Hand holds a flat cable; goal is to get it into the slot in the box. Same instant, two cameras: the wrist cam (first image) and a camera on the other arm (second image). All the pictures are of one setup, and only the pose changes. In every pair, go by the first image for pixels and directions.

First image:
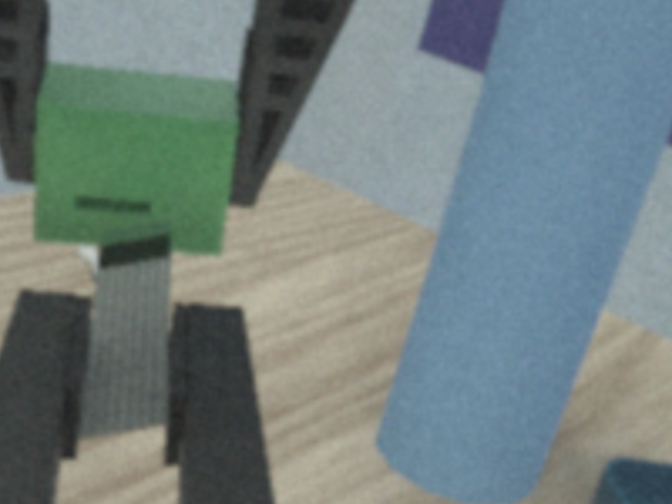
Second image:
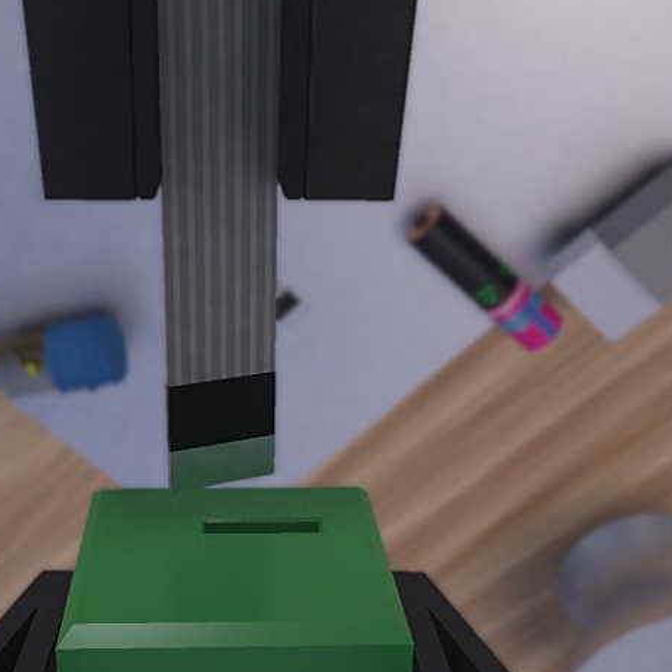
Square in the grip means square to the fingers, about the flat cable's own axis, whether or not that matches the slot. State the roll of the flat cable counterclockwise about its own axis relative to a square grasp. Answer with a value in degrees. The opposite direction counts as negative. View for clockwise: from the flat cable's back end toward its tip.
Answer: 17
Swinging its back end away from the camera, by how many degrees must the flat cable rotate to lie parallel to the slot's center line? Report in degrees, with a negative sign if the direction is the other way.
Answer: 1
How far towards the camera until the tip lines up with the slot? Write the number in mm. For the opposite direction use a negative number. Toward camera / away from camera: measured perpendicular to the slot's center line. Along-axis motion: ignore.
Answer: 1

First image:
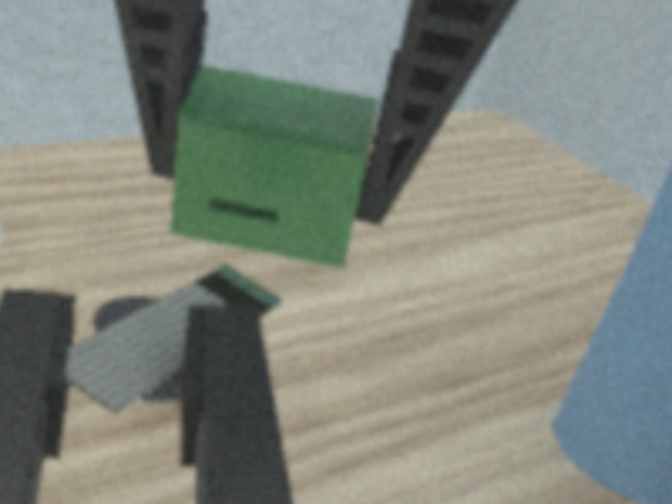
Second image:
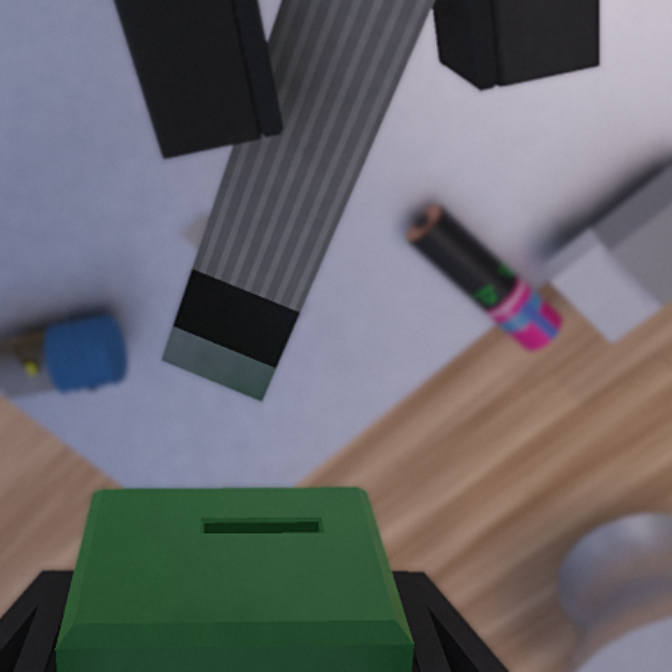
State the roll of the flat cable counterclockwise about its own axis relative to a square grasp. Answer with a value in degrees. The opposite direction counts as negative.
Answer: -20
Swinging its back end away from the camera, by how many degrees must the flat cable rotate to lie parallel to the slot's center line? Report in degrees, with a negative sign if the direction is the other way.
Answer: 14
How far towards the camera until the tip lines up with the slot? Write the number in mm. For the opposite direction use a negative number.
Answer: 2
